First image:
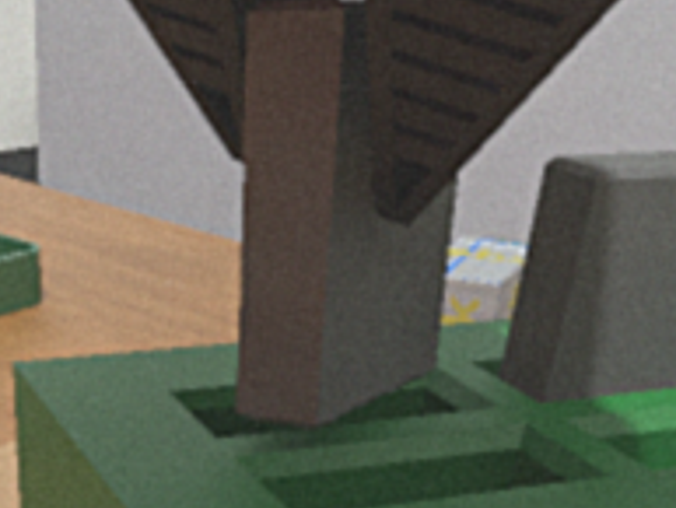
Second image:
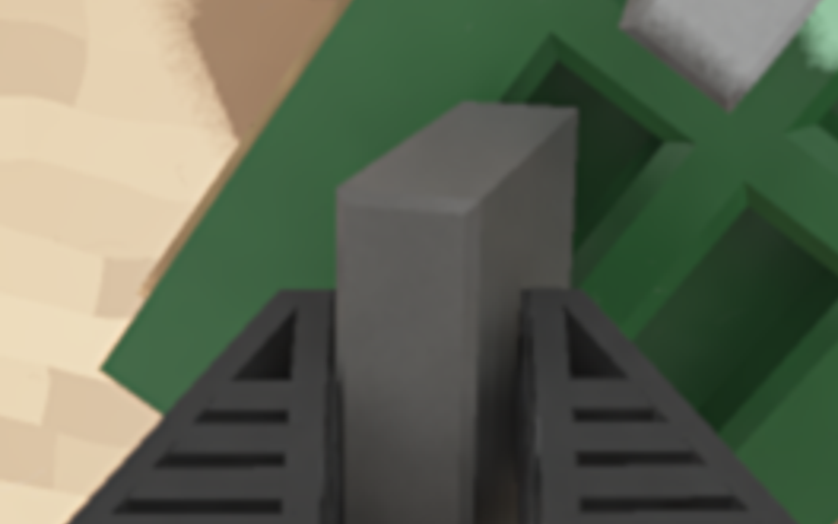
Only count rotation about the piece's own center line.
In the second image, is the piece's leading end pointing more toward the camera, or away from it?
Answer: Away

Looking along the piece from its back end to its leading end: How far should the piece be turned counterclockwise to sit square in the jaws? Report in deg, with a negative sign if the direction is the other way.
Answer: +1

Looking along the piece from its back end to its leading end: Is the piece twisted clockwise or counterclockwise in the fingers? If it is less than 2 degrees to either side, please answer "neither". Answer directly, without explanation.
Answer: neither
